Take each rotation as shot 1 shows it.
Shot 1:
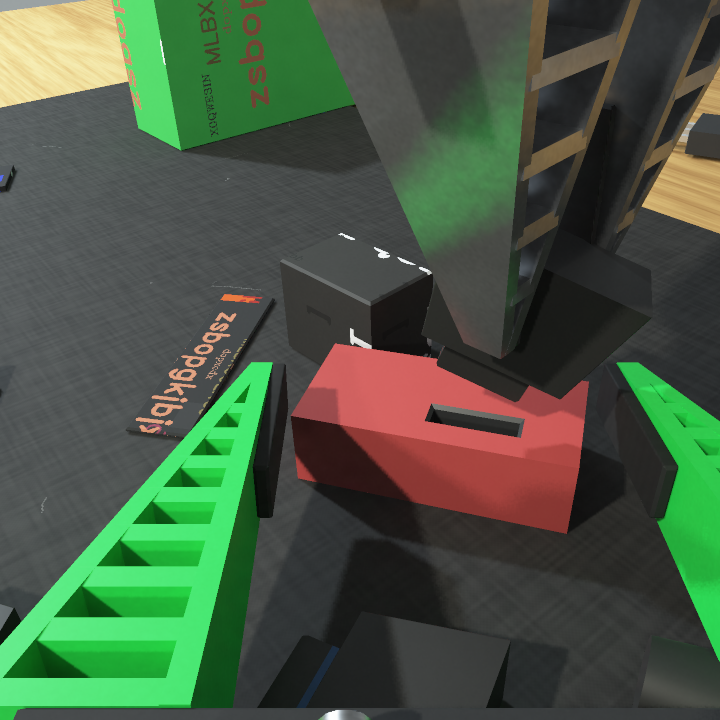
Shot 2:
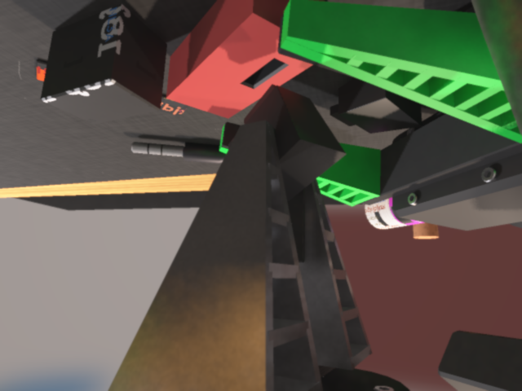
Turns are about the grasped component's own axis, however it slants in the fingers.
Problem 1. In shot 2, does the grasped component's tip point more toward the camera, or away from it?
away
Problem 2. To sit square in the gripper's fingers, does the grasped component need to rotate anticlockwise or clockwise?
clockwise
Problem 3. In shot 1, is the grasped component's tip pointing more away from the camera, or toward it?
away
